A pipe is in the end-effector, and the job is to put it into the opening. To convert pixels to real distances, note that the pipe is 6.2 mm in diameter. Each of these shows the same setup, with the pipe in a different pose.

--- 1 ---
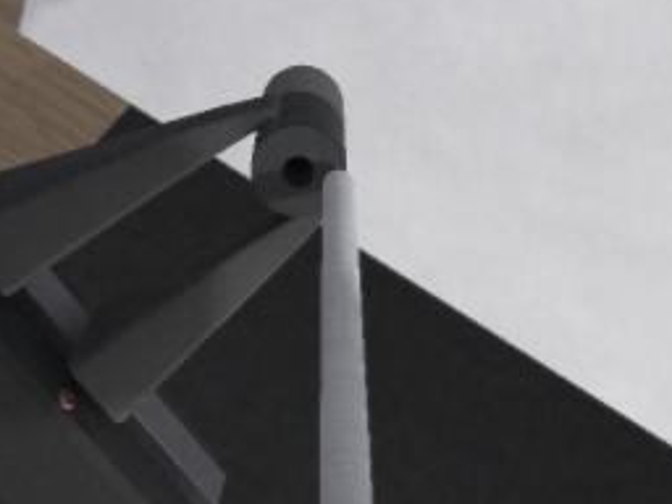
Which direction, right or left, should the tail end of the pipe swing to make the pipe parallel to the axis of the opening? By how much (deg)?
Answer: 0 degrees
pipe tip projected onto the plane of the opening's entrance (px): x=338, y=172

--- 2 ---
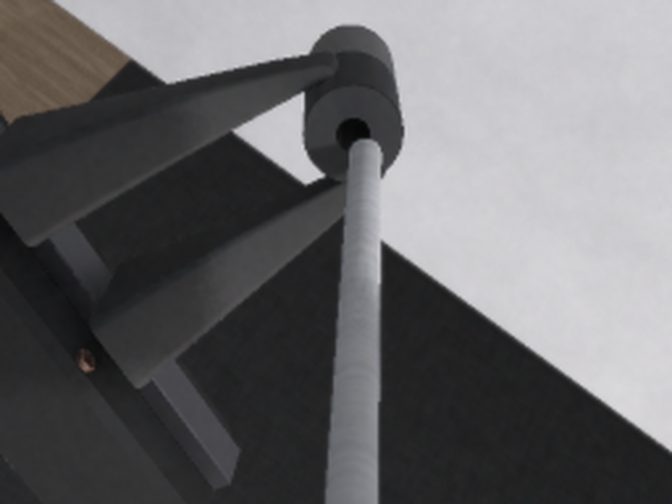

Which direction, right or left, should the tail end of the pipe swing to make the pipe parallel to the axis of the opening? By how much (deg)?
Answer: 2 degrees right
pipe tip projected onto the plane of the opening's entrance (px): x=365, y=153

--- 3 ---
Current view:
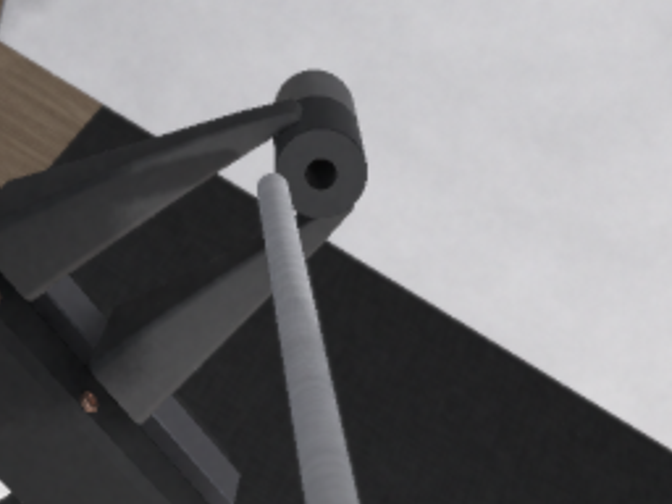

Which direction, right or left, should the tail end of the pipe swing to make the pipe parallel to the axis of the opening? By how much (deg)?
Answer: 4 degrees left
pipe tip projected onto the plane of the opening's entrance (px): x=272, y=166

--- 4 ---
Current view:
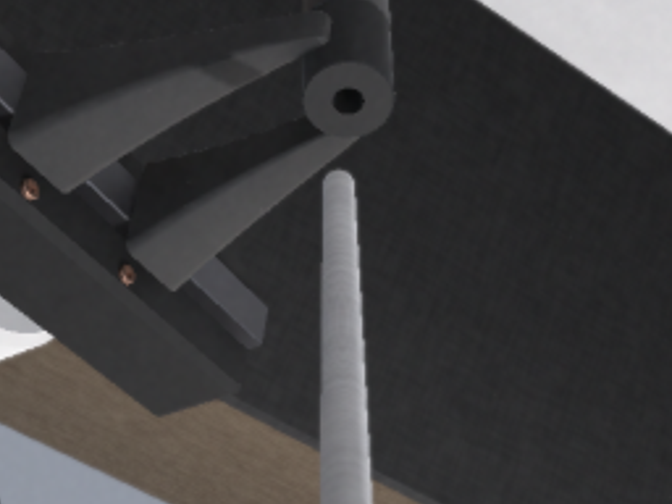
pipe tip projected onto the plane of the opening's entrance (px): x=336, y=101

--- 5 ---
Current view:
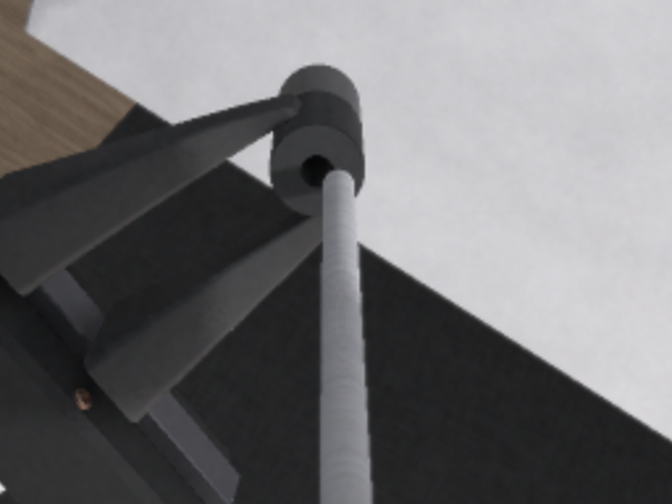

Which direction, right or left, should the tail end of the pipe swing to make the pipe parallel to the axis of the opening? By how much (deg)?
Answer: 0 degrees
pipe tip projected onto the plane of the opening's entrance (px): x=338, y=172

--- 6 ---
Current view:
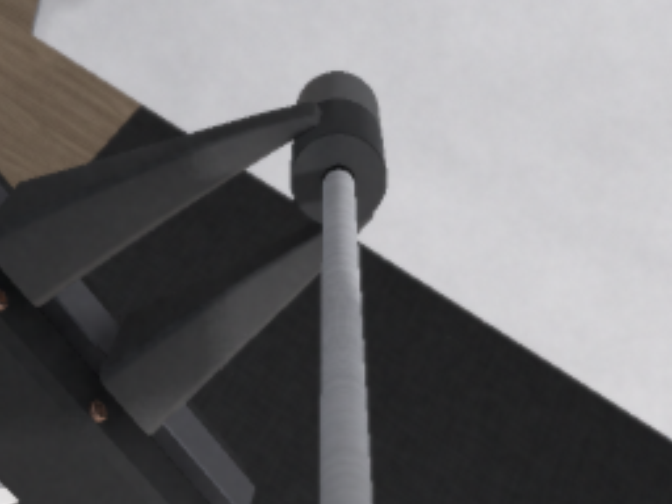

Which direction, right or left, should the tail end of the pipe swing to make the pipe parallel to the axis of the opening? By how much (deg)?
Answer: 0 degrees
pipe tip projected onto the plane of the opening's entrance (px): x=338, y=181

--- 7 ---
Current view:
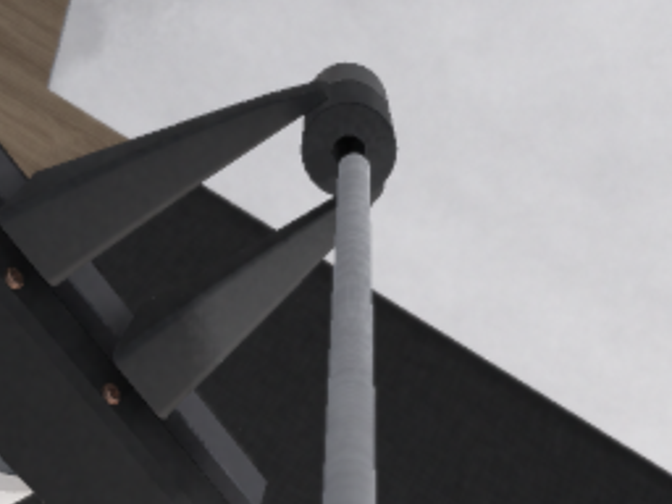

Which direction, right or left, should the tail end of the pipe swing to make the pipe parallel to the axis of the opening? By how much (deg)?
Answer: 1 degree right
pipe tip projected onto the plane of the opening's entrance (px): x=353, y=156

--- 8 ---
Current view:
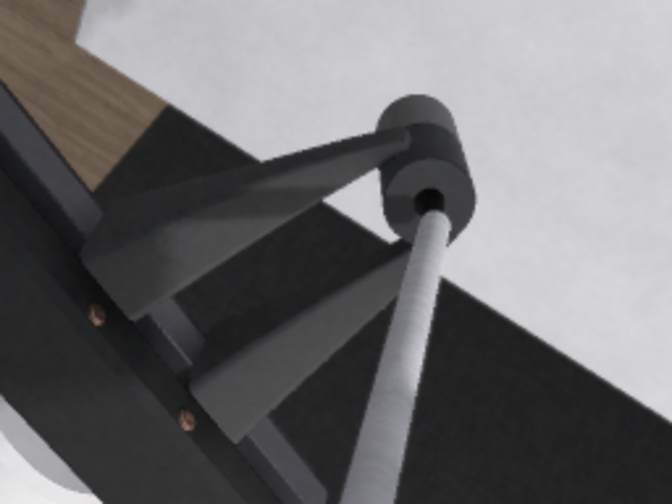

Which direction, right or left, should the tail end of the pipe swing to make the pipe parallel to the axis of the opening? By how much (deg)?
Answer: 8 degrees right
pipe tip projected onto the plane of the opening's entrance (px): x=430, y=204
